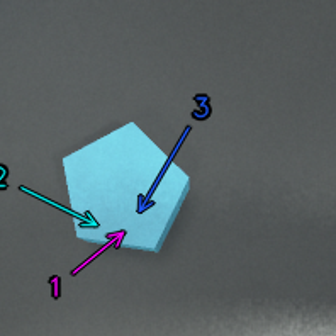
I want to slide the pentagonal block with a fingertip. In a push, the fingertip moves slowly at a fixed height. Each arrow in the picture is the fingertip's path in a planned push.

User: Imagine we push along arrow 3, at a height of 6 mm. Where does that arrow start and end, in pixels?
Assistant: From [188, 127] to [139, 211]

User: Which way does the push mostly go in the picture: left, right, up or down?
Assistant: down

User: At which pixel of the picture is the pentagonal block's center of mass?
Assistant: [126, 194]

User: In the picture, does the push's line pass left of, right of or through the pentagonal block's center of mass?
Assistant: Right of it

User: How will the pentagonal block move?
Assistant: It slides, and turns clockwise by about 35° (seen from above).
